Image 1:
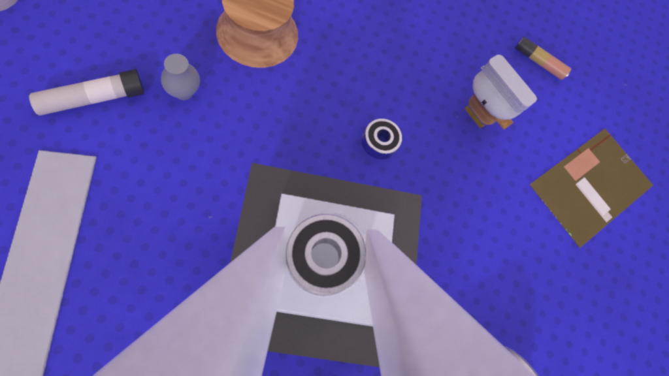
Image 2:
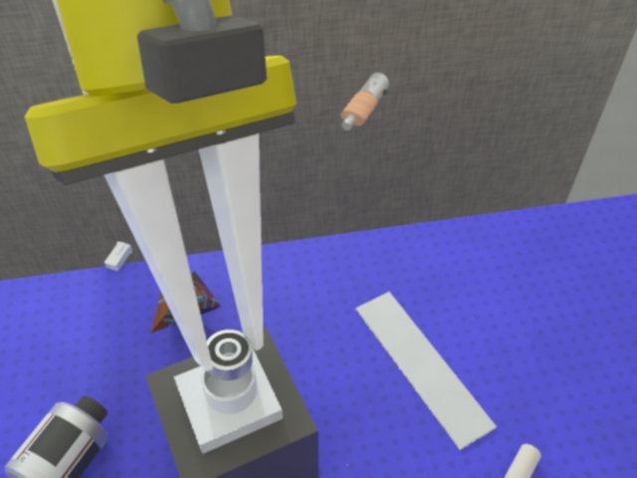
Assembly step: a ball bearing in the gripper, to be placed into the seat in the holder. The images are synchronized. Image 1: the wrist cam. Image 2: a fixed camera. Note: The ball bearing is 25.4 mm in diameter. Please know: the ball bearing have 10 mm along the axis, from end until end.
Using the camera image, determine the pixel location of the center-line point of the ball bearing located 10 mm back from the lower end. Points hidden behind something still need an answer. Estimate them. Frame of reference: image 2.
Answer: [228, 349]
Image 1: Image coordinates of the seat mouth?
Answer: [330, 251]
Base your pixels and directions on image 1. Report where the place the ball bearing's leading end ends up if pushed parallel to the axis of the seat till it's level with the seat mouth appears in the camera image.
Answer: [320, 261]
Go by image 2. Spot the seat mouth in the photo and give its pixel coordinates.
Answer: [228, 375]
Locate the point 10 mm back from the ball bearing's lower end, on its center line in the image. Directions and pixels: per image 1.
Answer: [326, 253]
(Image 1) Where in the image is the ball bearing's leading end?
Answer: [324, 257]
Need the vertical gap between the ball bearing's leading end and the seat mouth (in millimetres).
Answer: 7.9 mm
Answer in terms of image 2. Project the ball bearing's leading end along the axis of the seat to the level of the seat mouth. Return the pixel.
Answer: [230, 367]
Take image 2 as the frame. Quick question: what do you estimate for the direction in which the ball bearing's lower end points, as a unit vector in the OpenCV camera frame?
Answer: [-0.05, 0.70, 0.71]
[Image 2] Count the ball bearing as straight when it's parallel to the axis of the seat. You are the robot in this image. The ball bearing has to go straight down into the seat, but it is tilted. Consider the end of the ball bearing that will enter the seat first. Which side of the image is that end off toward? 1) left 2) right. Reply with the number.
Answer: 1
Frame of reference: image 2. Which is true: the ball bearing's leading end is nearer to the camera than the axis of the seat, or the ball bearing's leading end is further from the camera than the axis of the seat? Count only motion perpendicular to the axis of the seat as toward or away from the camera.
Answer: further
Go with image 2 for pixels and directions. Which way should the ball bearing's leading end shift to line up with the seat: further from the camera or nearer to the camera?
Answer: nearer
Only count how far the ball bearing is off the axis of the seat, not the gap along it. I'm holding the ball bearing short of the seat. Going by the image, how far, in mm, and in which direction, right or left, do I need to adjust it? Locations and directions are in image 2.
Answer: 2.2 mm, left
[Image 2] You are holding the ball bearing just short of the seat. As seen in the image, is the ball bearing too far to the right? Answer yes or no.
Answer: Yes
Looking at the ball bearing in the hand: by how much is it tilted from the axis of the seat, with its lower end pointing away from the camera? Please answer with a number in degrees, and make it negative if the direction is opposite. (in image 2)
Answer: -4
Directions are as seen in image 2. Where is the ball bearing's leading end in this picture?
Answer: [229, 360]
